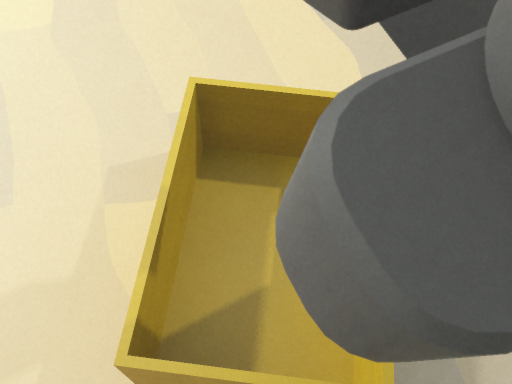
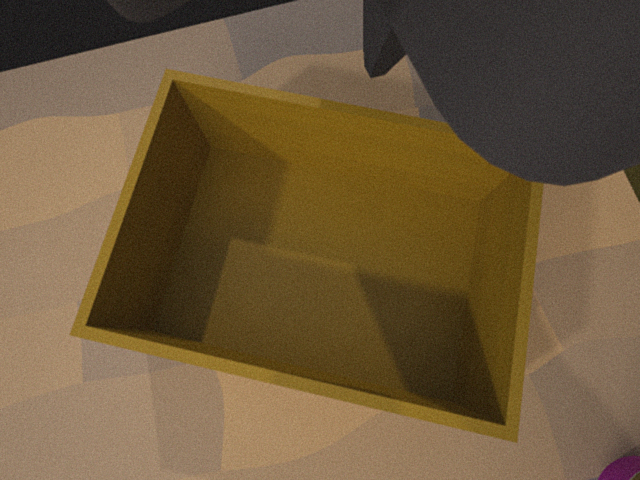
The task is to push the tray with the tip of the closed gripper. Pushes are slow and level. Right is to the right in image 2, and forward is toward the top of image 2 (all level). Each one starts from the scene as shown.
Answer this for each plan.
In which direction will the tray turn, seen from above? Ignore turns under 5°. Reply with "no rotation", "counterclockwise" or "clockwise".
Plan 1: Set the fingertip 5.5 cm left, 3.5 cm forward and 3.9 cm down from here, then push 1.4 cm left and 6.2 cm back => counterclockwise
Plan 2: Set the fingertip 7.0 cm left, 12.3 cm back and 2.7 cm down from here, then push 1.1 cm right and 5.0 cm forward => clockwise
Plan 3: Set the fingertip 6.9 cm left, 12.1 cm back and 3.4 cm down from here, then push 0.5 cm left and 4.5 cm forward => clockwise
